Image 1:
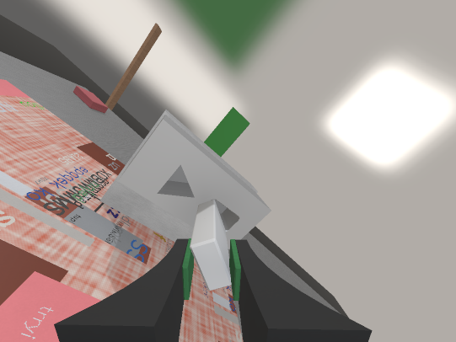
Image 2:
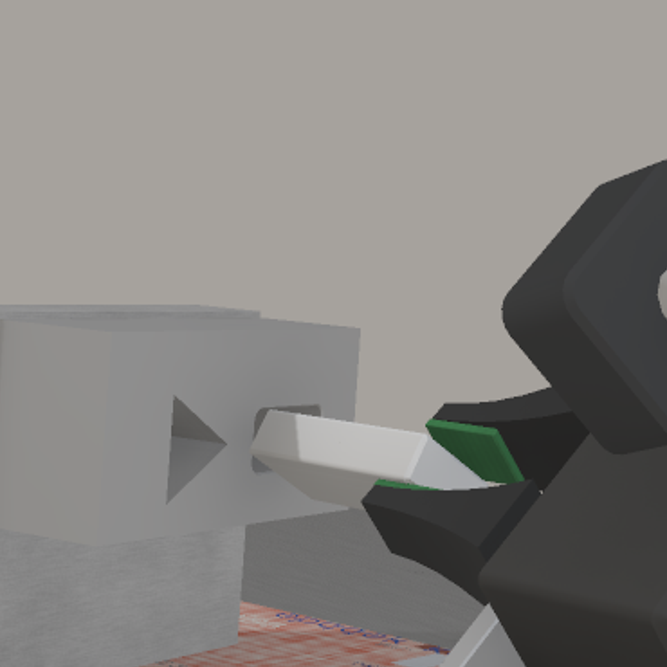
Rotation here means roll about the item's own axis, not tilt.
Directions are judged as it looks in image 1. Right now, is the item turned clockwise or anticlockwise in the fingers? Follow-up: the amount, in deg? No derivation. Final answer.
19° anticlockwise

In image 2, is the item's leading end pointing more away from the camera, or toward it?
Away

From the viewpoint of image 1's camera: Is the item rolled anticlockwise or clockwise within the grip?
Anticlockwise

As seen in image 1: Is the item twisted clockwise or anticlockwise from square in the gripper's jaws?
Anticlockwise
